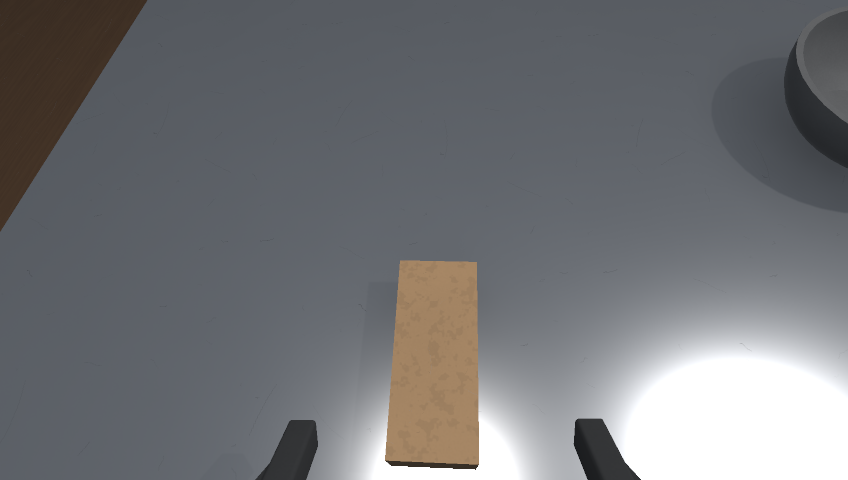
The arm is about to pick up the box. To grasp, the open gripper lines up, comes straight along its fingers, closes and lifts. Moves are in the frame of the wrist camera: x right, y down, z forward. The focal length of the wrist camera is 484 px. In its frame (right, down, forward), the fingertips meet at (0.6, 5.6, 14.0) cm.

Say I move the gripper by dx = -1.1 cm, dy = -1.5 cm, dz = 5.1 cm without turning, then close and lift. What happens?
It's held firmly, and lifts cleanly.

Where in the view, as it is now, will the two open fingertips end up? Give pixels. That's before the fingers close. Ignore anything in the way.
(318, 344) and (505, 342)

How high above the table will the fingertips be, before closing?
0.7 cm

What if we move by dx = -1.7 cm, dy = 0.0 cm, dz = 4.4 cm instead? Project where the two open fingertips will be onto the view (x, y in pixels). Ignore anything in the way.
(299, 387) and (494, 386)
